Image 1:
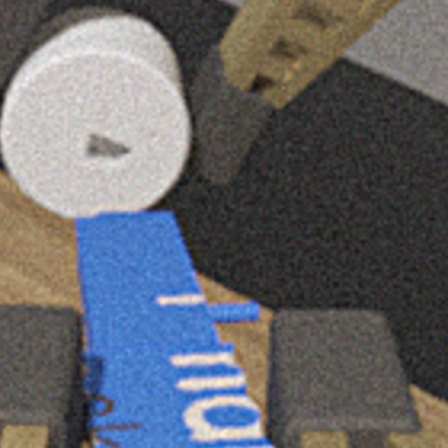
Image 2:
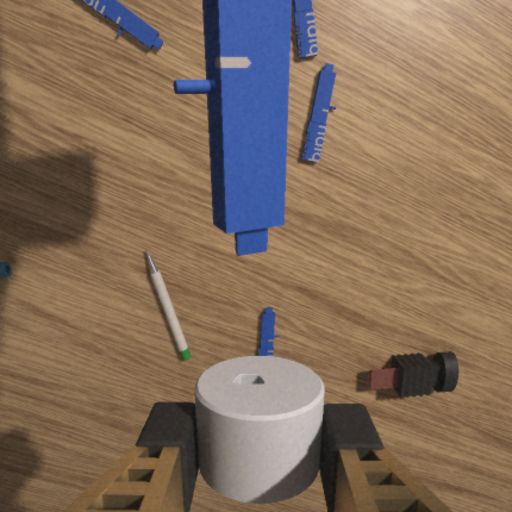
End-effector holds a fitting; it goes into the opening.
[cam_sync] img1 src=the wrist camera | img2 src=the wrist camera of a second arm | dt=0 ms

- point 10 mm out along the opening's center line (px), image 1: (106,184)
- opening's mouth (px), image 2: (248,378)
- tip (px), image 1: (120,224)
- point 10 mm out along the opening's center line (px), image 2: (248,334)
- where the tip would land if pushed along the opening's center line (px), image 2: (249,387)
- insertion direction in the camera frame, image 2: [0.00, 0.94, 0.35]

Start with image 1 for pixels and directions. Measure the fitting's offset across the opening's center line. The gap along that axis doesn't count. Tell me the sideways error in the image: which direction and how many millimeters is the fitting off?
Right, 1.6 mm

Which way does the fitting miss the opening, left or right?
right
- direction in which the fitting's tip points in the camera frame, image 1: [-0.12, -0.24, 0.96]
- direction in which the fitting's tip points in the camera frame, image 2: [0.01, 0.87, 0.49]

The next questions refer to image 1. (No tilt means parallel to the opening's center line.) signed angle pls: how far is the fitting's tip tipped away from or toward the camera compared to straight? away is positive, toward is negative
+7.7°
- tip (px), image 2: (248,250)
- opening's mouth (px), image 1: (106,152)

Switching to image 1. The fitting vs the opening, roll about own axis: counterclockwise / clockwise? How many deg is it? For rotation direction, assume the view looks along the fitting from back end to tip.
counterclockwise, 26.6 degrees

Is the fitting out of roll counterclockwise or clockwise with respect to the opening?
counterclockwise
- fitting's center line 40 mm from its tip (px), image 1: (160,388)

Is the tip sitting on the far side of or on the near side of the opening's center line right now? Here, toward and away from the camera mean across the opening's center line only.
near side

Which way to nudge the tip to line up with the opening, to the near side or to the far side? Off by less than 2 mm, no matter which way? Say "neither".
far side
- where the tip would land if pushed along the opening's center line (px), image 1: (116,131)
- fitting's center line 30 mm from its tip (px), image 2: (247,54)

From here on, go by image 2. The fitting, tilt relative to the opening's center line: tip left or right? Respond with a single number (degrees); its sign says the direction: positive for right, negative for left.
0.2
